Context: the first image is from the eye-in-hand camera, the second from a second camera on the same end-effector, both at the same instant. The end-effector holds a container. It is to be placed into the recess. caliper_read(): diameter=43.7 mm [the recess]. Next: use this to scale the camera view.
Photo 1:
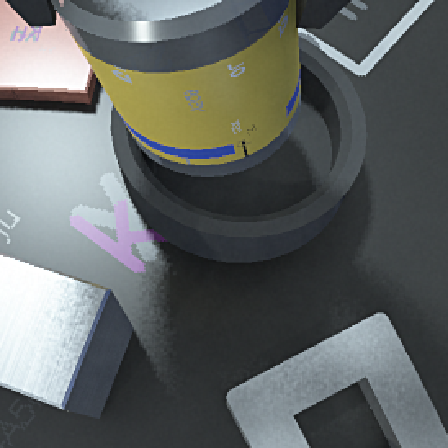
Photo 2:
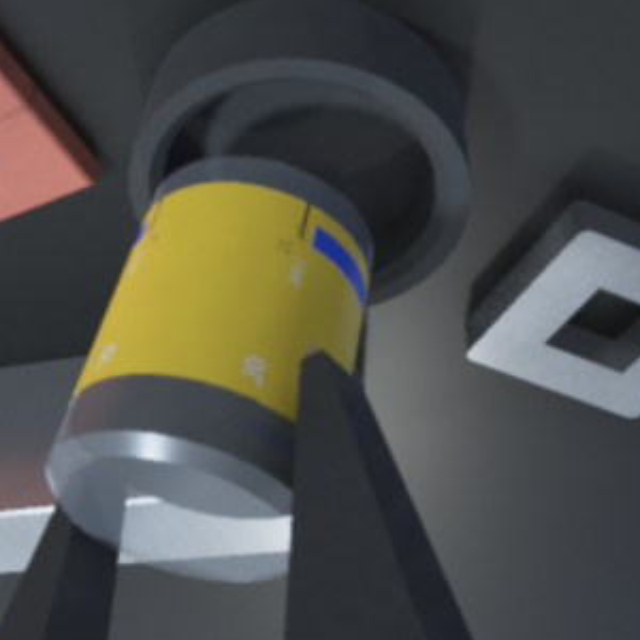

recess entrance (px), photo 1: (239, 118)
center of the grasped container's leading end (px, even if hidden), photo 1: (213, 104)
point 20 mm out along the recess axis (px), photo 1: (245, 67)
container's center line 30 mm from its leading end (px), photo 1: (186, 16)
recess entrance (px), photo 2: (297, 200)
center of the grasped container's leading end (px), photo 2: (263, 228)
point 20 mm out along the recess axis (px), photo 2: (287, 294)
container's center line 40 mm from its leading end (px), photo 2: (195, 457)
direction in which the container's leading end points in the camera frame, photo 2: [0.23, -0.69, 0.68]
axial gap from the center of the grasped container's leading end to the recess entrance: 0.004 m
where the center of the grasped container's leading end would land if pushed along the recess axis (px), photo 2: (265, 210)
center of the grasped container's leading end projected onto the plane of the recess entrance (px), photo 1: (213, 114)
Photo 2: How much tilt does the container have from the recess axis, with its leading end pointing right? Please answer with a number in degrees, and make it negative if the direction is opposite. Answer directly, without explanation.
7
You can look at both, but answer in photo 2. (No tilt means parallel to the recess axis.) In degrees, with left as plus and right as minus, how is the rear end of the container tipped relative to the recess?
+7°
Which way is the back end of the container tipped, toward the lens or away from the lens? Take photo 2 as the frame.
Away from the lens
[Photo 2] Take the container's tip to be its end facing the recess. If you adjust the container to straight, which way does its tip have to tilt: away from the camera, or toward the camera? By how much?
Away from the camera, 6 degrees
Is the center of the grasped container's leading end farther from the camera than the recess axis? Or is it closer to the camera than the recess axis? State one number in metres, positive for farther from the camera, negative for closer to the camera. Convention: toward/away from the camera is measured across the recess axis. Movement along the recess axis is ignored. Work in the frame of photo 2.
0.003
